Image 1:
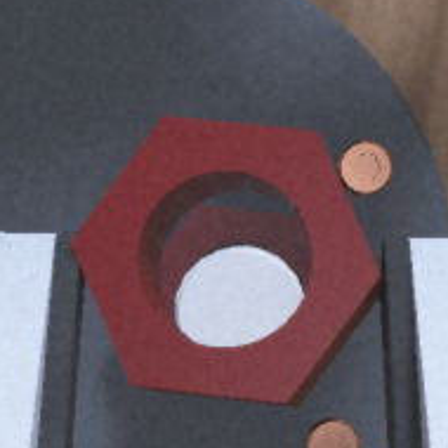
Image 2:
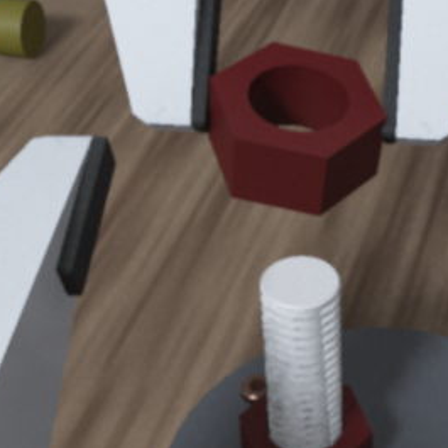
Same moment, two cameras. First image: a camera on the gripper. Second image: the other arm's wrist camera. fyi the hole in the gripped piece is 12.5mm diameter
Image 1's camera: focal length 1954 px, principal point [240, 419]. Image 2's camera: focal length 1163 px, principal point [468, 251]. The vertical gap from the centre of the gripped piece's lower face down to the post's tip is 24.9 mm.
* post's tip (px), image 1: [240, 313]
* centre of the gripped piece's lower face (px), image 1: [240, 273]
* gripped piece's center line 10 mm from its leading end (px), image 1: [224, 258]
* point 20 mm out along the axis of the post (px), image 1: [241, 323]
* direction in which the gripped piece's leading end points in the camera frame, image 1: [0.11, 0.02, 0.99]
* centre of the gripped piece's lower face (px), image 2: [292, 157]
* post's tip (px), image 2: [300, 280]
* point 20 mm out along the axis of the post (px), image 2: [296, 169]
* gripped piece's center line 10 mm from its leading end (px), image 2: [298, 98]
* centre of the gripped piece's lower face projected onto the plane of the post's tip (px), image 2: [298, 299]
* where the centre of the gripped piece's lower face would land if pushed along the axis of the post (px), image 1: [239, 268]
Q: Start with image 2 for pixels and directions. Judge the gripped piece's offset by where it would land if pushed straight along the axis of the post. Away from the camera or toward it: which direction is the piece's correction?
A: Away from the camera.
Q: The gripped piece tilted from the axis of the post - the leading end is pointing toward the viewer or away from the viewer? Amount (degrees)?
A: away, 7.5°
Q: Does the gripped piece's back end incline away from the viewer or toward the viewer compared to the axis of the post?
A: toward
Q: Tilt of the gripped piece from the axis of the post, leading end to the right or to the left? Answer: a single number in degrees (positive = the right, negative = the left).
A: -5.7
